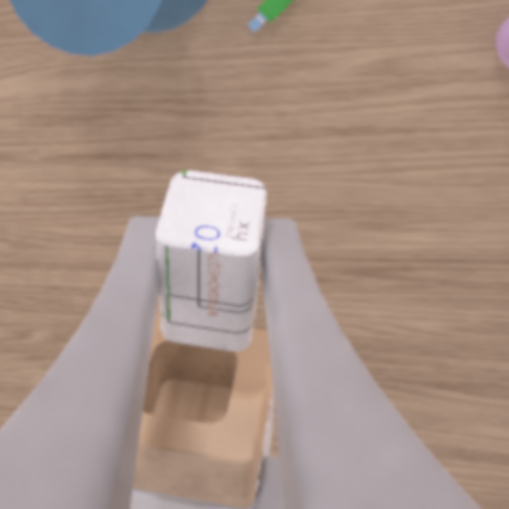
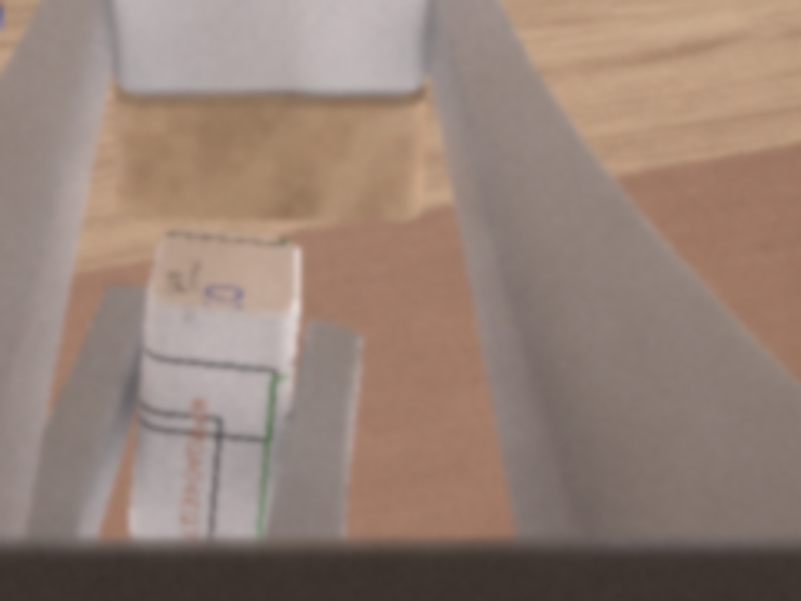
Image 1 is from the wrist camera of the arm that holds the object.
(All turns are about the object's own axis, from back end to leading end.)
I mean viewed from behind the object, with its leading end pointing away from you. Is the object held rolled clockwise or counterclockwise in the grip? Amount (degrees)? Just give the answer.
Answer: clockwise, 9 degrees
